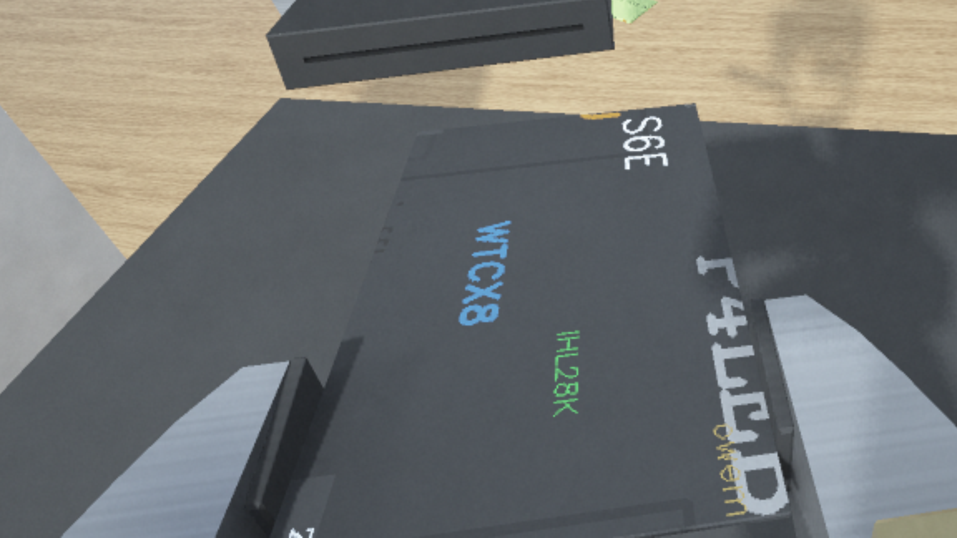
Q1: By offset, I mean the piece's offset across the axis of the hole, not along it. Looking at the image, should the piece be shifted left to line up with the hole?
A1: Yes
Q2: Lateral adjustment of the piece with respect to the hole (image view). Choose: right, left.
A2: Left
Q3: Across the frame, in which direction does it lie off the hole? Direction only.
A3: right
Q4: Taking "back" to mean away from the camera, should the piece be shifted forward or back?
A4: forward
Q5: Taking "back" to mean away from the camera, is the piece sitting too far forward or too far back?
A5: too far back
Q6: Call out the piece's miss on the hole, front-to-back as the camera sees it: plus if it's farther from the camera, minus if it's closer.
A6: +6.1 mm
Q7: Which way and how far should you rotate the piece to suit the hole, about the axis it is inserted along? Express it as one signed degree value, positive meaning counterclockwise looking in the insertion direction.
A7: +2°
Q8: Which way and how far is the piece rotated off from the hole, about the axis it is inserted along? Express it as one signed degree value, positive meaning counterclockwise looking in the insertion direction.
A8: -2°
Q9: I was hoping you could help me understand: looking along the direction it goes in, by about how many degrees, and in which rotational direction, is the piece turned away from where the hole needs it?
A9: 2° clockwise
